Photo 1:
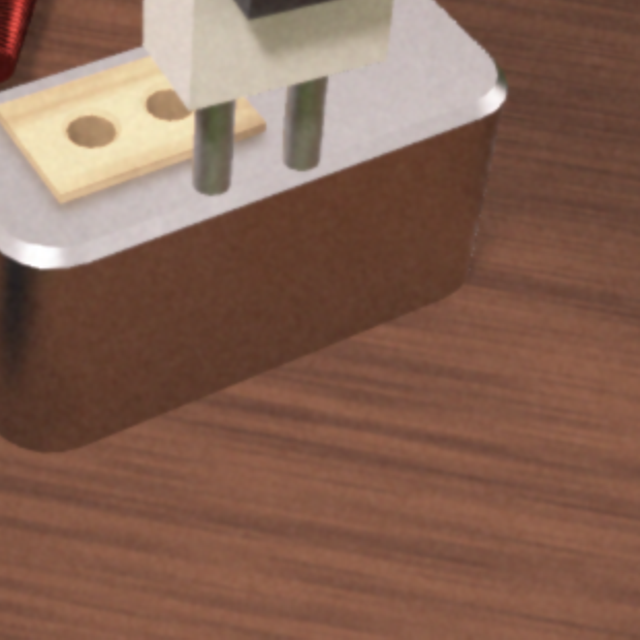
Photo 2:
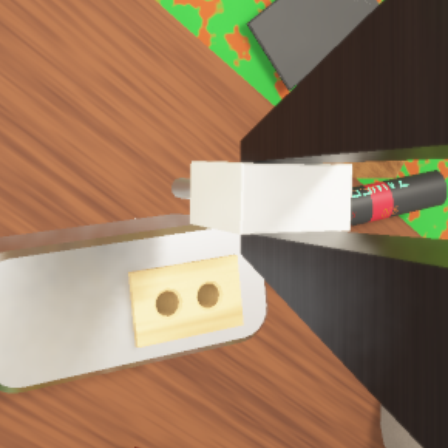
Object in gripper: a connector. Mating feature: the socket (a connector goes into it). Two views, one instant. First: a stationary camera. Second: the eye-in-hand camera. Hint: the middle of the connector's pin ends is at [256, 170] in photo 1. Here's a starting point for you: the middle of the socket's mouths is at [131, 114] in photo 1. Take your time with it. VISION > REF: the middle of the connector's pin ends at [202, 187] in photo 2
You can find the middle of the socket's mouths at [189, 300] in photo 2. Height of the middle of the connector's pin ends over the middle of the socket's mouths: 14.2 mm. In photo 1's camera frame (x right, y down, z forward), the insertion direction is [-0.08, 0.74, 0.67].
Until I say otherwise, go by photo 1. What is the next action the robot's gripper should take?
Swing the connector's back end 2° toward the camera, pivoting on its tip. Twist it 6° counterclockwise, as seen from its back end. Move the connector 16.4 mm left and 24.4 mm away from the camera. Then guide it straight in.
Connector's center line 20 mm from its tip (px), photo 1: [265, 38]
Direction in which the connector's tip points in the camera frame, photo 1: [-0.05, 0.77, 0.64]
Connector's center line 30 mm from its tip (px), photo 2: [274, 195]
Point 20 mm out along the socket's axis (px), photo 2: [228, 313]
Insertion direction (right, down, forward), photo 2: [-0.40, 0.00, 0.92]
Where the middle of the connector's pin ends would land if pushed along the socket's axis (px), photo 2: [177, 187]
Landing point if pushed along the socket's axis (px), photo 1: [247, 252]
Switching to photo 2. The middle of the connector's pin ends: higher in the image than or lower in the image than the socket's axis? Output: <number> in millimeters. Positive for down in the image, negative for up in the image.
-28.0
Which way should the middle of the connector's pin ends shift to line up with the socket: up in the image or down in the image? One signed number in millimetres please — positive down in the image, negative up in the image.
28.0
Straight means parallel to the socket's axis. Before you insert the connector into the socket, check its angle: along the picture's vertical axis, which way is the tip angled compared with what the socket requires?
Up
